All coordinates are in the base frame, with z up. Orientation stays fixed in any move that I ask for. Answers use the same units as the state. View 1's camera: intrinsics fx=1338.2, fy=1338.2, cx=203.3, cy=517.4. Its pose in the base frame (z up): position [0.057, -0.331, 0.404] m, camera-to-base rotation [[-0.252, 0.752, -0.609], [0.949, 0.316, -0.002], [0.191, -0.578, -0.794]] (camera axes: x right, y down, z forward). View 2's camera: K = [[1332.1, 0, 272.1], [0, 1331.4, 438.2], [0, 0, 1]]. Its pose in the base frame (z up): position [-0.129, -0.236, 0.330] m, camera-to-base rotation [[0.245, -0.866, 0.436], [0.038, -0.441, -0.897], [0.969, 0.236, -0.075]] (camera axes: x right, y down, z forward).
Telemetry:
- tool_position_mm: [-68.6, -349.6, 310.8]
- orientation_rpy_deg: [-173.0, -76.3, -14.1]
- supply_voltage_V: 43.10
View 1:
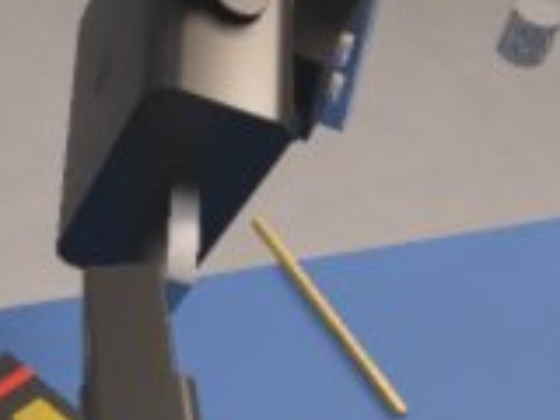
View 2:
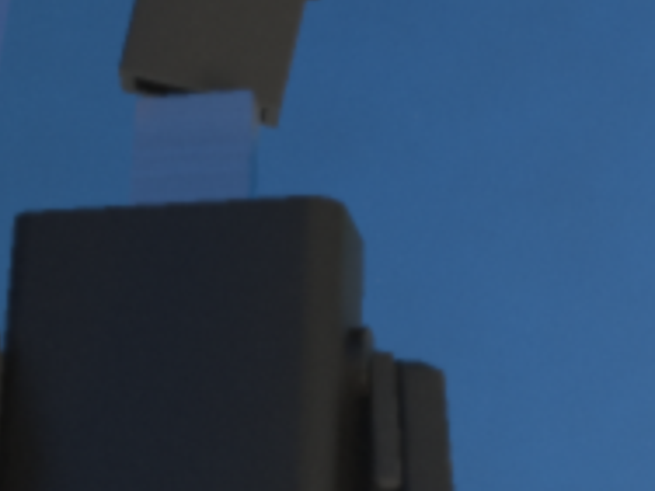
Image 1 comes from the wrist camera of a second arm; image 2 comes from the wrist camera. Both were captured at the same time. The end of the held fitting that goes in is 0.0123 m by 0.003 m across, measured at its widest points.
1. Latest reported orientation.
[-173.0, -76.3, -14.1]
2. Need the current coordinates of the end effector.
[-68.6, -349.6, 310.8]
